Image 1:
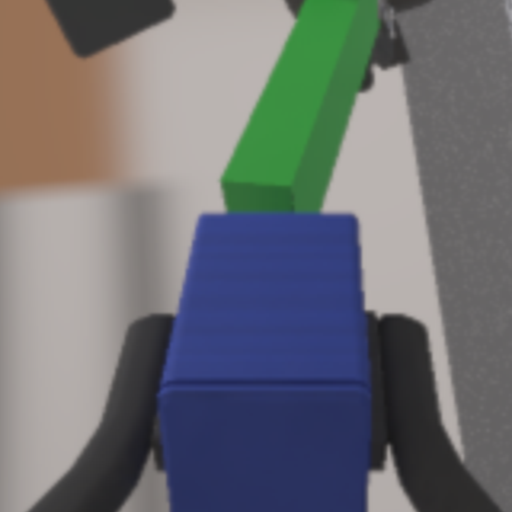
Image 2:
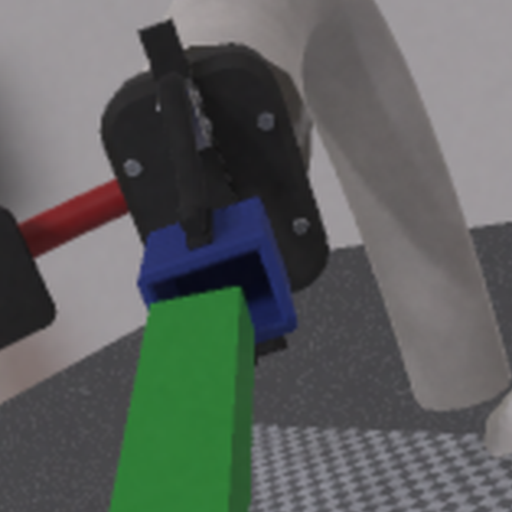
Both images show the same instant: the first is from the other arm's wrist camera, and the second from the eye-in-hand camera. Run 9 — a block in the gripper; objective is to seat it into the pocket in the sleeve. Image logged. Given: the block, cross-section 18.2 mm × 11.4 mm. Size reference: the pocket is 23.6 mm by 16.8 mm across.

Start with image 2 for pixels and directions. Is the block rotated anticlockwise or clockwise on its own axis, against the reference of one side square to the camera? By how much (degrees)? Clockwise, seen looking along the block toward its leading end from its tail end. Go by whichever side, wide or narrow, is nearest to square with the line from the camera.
anticlockwise, 21.2°
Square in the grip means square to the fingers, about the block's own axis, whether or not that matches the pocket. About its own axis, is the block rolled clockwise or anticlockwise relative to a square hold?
anticlockwise
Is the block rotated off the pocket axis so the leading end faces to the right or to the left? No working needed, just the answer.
right
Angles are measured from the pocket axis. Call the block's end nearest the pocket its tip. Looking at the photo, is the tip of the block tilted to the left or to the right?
To the right.
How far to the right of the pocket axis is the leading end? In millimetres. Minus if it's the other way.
-3.1
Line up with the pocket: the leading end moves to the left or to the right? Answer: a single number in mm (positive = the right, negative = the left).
3.1
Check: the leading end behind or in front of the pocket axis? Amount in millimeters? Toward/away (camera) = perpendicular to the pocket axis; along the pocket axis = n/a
in front, 2.5 mm
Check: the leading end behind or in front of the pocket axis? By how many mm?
in front, 2.5 mm
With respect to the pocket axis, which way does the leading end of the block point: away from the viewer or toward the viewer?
toward
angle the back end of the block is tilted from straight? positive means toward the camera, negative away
-14.2°
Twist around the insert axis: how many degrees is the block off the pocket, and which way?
4.2°, clockwise
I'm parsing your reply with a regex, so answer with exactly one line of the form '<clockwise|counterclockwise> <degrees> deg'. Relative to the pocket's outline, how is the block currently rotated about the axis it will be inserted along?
clockwise 4.2 deg
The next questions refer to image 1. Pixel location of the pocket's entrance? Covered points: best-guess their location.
(279, 295)
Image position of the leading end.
(261, 227)
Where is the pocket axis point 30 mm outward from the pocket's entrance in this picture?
(287, 180)
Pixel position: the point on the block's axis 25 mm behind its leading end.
(298, 132)
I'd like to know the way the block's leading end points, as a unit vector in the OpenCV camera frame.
[-0.21, 0.54, -0.82]
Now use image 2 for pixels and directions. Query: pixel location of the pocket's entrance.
(218, 304)
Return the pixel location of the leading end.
(203, 318)
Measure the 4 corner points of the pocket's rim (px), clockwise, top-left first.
(152, 286), (258, 251), (283, 322), (180, 355)
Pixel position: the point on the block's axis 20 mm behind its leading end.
(195, 385)
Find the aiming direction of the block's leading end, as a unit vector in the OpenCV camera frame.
[0.03, -0.60, 0.80]
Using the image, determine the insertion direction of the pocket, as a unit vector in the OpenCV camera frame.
[-0.02, -0.38, 0.92]
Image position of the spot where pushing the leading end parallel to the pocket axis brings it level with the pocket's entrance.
(203, 293)
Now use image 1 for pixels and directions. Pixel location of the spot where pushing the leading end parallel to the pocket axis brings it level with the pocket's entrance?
(256, 284)
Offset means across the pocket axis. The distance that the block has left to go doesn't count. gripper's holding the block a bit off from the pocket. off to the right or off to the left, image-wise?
to the left
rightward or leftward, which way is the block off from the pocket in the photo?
leftward
